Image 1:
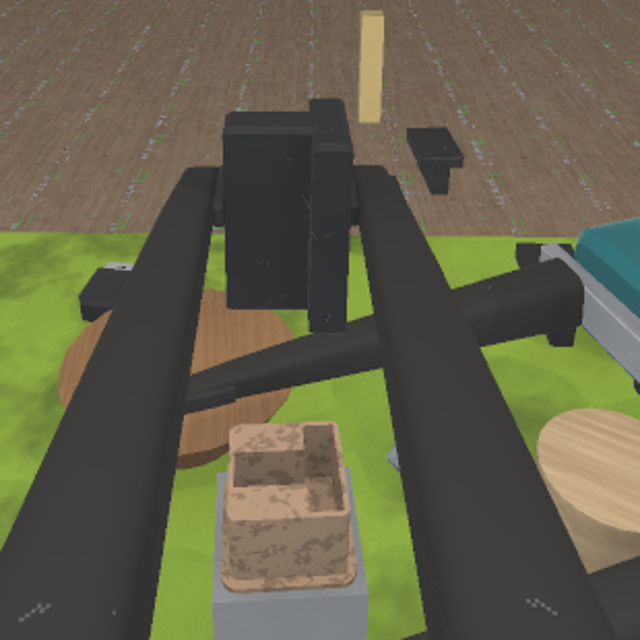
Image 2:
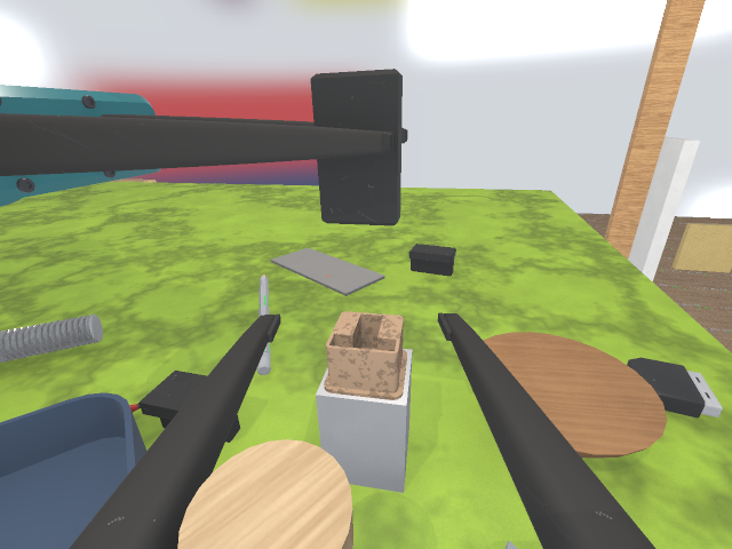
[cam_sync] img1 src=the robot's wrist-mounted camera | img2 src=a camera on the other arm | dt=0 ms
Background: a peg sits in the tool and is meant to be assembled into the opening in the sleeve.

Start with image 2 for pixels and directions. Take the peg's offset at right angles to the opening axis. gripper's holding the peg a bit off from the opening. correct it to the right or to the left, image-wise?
to the left
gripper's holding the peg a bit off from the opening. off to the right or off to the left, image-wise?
to the right
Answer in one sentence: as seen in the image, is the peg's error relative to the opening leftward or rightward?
Its error is rightward.
